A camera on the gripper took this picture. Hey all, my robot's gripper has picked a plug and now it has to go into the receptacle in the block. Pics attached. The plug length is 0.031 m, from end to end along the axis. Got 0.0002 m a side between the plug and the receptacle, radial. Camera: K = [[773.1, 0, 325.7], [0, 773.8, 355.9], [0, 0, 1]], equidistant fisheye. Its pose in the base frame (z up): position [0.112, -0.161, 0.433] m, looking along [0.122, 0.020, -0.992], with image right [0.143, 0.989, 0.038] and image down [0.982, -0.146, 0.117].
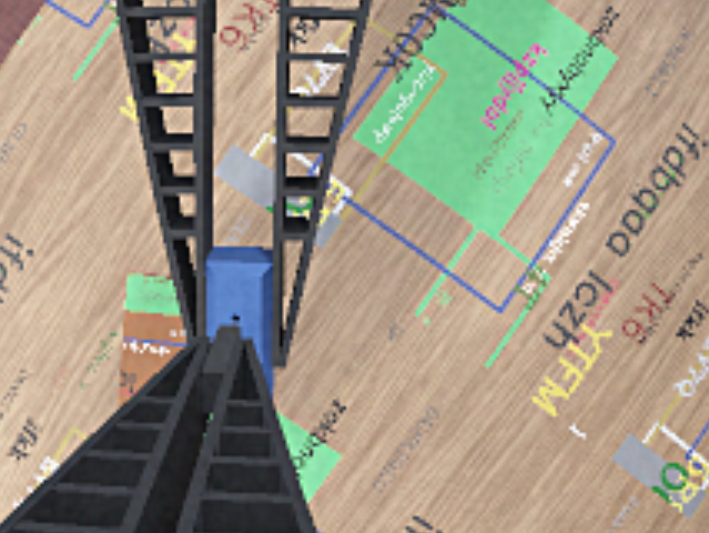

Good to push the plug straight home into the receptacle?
Yes. It's lined up and straight, so push it straight in.
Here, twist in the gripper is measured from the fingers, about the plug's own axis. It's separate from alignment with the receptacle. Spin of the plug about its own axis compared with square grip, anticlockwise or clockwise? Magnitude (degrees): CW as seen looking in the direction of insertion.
Can't tell exactly from this view: probably between 29.0° clockwise and 7.0° anticlockwise. A closer look or another angle would help.
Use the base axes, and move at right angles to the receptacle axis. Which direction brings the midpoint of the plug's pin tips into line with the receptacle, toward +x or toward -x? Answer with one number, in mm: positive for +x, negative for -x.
0
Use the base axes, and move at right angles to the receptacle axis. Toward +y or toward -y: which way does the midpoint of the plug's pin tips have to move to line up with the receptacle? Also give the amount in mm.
0 mm
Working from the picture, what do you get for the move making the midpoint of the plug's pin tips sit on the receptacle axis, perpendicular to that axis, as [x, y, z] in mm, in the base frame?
[0.0, 0.0, 0.0]
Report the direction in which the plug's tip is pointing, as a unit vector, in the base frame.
[-0.25, 0.07, -0.97]
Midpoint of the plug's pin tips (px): (234, 331)
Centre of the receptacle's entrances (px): (235, 327)
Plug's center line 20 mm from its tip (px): (223, 368)
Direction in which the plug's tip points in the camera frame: [-0.01, -0.37, 0.93]
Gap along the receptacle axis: 3 mm
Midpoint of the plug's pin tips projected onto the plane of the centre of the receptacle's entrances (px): (235, 327)
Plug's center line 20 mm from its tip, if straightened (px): (223, 368)
